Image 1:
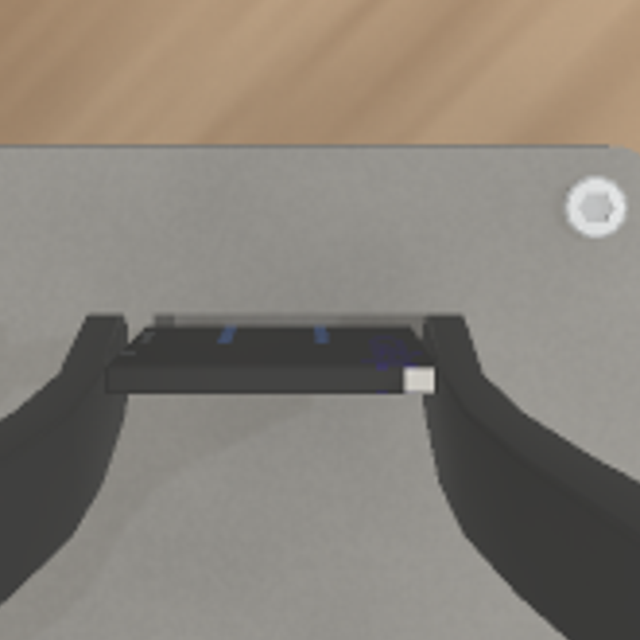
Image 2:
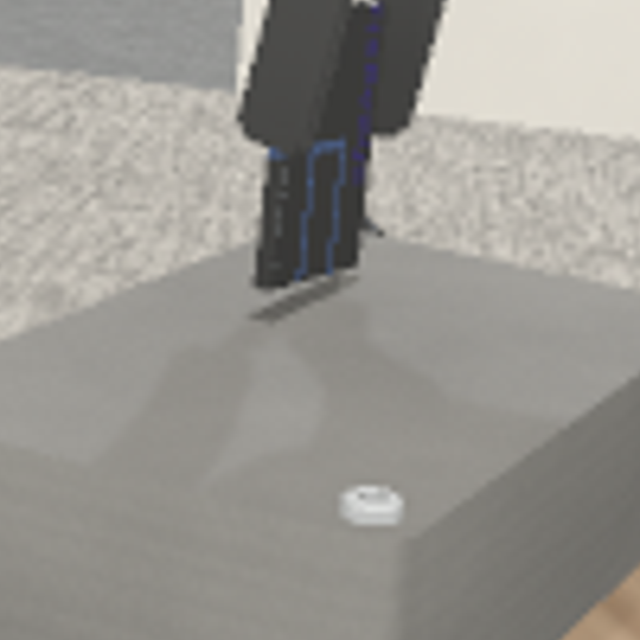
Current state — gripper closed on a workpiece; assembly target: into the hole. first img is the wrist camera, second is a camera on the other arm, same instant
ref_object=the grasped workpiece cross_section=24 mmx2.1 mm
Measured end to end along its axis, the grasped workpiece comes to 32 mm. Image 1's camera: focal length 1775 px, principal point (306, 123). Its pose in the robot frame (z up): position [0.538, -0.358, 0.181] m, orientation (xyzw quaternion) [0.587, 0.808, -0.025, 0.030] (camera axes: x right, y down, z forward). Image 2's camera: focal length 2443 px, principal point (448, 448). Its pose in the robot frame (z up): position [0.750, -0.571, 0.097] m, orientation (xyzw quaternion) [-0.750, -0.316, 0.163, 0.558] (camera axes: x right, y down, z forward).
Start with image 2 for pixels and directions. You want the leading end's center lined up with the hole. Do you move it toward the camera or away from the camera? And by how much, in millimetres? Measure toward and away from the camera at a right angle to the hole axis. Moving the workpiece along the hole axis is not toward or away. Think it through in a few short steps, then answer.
Leading end at (307, 277), hole at (307, 296)
Gap along the axis ≈ 2.5 mm
Pushed straight in, it lands at (305, 298)
Its miss has a component of 1.7 px toward the camera
Scale that way ≈ 2.31 px/mm
Offset = 1.7 / 2.31 = 0.7 mm
=> away, 0.7 mm
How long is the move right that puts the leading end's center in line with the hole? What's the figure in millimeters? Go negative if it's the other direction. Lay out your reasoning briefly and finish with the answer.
Leading end at (307, 277), hole at (307, 296)
Gap along the axis ≈ 2.5 mm
Pushed straight in, it lands at (305, 298)
Its miss has a component of 1.7 px left
Scale that way ≈ 8.48 px/mm
Offset = 1.7 / 8.48 = 0.2 mm
=> 0.2
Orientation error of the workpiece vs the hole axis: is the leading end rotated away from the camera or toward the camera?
toward
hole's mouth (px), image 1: (289, 333)
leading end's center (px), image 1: (278, 337)
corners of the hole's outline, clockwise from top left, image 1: (152, 313), (428, 314), (428, 353), (152, 351)
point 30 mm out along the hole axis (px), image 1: (254, 378)
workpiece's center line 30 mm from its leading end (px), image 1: (272, 377)
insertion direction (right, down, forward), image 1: [0.08, 0.00, 1.00]
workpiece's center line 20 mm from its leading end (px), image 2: (325, 108)
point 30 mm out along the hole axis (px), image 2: (330, 44)
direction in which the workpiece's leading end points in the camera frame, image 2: [-0.12, 0.96, 0.25]
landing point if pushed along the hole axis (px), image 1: (281, 334)
